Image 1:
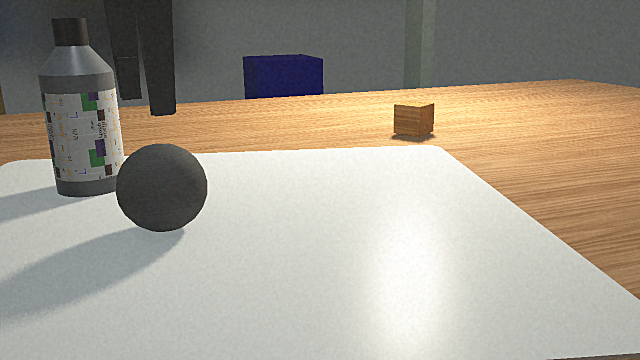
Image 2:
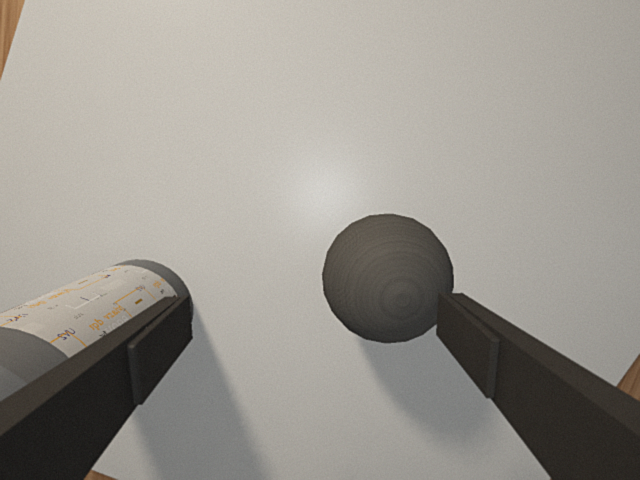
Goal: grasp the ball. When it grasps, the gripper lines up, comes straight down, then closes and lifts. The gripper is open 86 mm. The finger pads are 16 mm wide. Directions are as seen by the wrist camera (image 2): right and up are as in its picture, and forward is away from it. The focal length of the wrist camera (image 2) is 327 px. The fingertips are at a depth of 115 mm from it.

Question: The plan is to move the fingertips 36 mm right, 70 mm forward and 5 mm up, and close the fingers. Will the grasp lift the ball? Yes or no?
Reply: Yes

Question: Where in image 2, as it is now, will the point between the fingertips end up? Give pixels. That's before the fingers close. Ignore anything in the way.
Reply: [380, 277]

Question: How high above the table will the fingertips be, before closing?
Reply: 20 mm

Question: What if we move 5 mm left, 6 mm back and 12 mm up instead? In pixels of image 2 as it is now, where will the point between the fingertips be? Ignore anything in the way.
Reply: [298, 284]

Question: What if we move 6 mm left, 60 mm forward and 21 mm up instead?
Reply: [305, 250]

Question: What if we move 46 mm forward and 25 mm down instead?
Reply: [316, 344]

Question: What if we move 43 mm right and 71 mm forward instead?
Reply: [393, 286]

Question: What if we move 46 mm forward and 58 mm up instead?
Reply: [316, 174]

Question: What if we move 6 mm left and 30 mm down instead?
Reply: [298, 399]

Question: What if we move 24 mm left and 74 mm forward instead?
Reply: [274, 285]
